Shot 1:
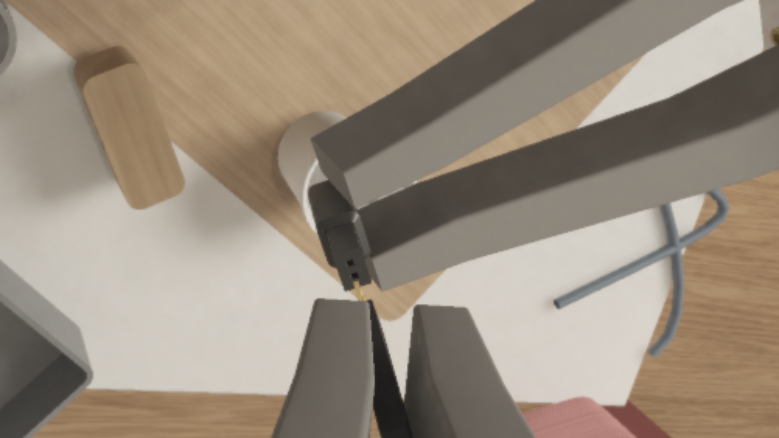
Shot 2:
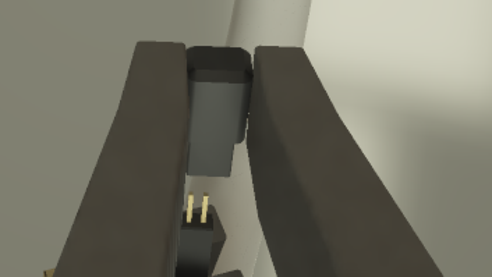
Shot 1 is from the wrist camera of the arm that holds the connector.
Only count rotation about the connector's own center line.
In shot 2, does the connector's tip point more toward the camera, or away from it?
toward

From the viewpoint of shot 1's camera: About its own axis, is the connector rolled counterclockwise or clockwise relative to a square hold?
counterclockwise

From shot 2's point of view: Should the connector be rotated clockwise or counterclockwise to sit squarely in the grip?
counterclockwise

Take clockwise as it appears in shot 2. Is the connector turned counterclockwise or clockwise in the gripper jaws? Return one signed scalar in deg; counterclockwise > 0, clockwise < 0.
-21
